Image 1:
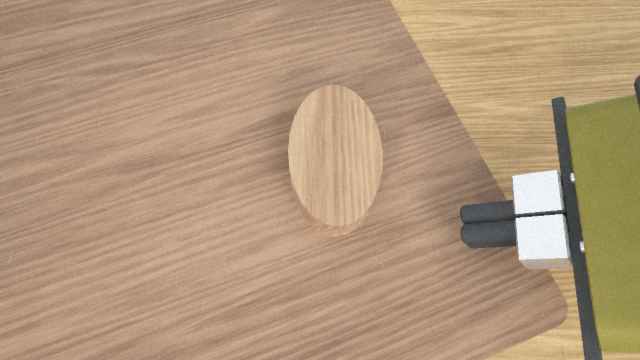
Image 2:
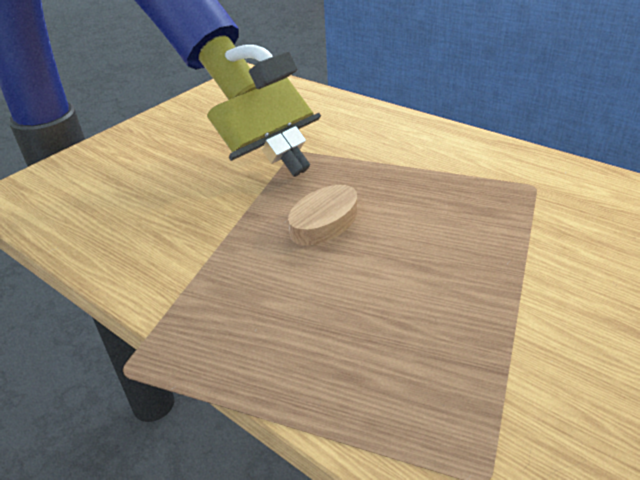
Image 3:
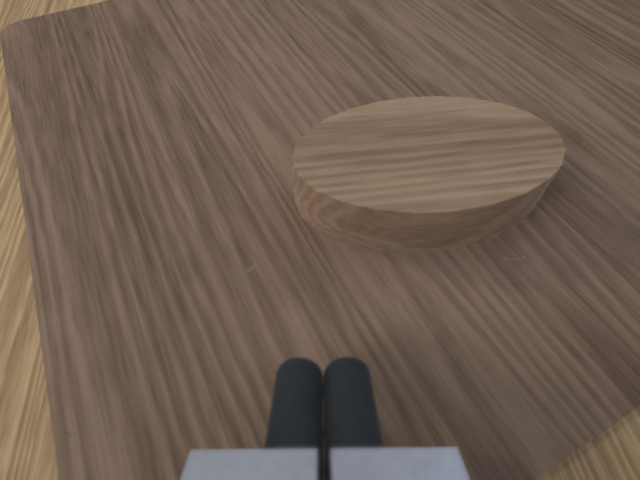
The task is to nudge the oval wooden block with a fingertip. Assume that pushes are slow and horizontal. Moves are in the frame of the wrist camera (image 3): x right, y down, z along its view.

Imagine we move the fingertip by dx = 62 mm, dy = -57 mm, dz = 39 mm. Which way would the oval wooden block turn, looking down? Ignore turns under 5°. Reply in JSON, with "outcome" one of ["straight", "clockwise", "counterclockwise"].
{"outcome": "counterclockwise"}

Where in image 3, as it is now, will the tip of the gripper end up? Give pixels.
(508, 177)
